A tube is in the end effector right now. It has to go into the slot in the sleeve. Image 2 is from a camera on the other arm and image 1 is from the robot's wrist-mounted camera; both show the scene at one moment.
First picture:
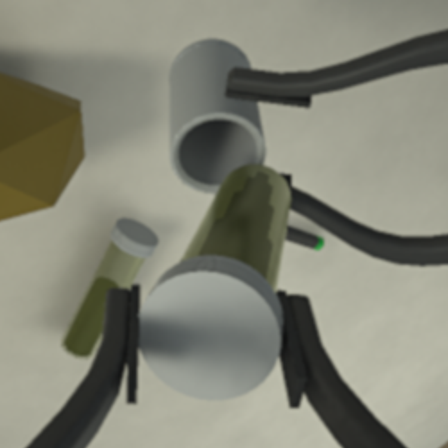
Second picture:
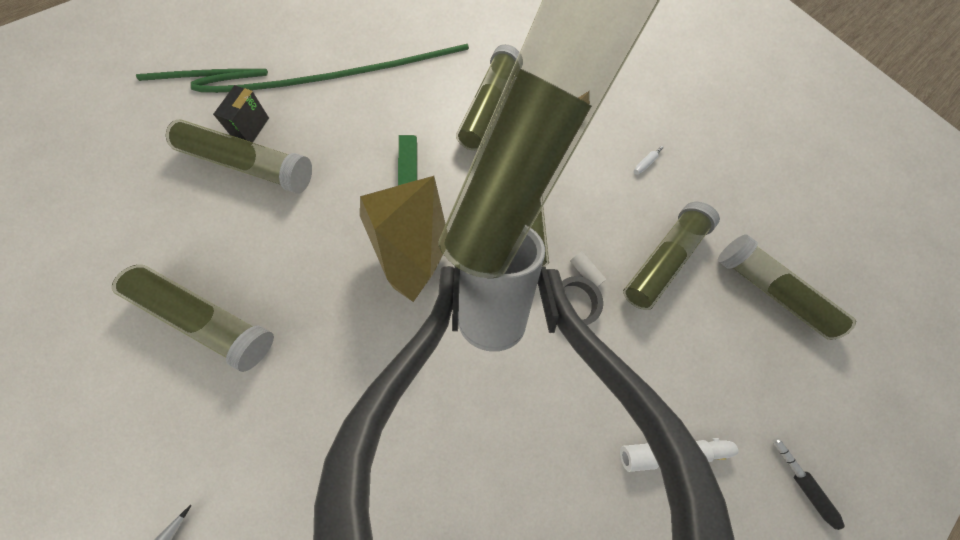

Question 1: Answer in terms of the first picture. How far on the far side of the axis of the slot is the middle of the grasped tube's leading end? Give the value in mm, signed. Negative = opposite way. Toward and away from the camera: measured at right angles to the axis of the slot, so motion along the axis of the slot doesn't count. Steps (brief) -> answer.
The first picture: tip at (254, 199), slot at (217, 156)
The second picture: tip at (471, 256), slot at (502, 245)
Let g be the gap along the axis, d the offset away from the first picture's camera, and s the offset to the right in the first picture
s ≈ 11.1 mm
In the first picture it looks 16.6 mm out along the axis: 0.58 g + 0.82 d - 0.03 s = 16.6
In the second picture it looks -5.5 mm out along the axis: 0.73 g - 0.25 d - 0.64 s = -5.5
Solving: g = 7.5 mm, d = 15.4 mm
Answer: 15.4
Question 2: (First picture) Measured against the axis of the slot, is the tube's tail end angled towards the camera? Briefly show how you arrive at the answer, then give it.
Tip at (254, 199)
50 mm back along its center line: (238, 246)
If it were straight, that would be at (268, 300)
The difference has a component of 45.9 px towards the camera
At about 2.29 px/mm, that's 45.9 / 2.29 = 20.0 mm
Its tail end leans asin(20.0 / 50) = 24° that way, so its tip points away from the camera
Answer: yes
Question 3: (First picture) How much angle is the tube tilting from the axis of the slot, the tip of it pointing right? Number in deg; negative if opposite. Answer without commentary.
8
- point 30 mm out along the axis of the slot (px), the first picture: (222, 210)
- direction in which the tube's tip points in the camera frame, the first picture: [0.19, -0.42, 0.89]
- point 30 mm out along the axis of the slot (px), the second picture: (511, 182)
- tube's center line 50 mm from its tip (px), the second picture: (538, 122)
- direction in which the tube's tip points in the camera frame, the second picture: [-0.40, 0.77, 0.49]
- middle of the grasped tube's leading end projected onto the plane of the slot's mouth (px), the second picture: (471, 270)
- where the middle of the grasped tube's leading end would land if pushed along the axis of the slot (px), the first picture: (252, 186)
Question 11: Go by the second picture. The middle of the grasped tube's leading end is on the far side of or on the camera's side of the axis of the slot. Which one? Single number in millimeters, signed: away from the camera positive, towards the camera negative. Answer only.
-15.5
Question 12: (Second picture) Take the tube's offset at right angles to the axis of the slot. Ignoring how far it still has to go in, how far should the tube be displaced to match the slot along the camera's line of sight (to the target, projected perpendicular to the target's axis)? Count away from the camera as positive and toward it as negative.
+15.5 mm
